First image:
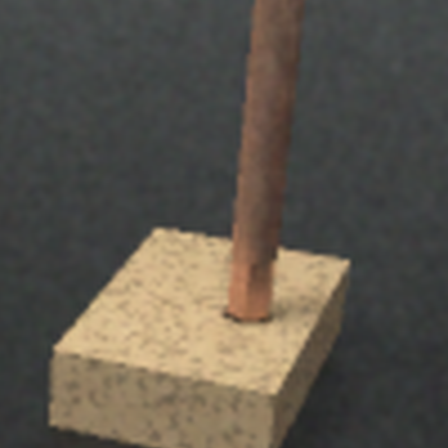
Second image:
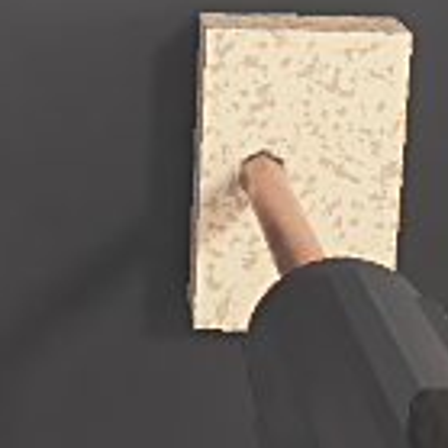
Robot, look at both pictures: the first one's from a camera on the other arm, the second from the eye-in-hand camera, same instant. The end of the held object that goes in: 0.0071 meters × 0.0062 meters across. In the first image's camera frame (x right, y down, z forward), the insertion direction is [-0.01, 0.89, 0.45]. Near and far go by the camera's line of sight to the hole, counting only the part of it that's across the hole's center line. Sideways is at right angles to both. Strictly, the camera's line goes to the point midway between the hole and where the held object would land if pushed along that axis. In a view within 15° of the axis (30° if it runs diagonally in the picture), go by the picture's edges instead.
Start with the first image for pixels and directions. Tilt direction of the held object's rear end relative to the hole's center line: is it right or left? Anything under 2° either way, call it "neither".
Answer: neither
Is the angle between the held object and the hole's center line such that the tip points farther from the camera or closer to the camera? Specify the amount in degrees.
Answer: Farther, 2°
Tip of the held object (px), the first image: (248,313)
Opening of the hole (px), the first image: (248,314)
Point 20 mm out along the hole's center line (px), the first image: (261,195)
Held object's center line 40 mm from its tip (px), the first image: (273,68)
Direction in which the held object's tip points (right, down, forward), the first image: [0.01, 0.88, 0.48]
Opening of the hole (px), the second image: (261,173)
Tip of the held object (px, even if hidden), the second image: (261,174)
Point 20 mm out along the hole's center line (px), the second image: (277,214)
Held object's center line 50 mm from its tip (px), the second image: (310,282)
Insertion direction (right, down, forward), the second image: [0.00, -0.20, 0.98]
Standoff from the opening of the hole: 0 mm
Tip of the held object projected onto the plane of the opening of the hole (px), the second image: (261,173)
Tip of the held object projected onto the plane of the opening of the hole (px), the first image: (248,314)
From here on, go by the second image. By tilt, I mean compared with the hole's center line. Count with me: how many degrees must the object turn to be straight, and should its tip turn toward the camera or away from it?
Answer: 2 degrees, toward the camera.
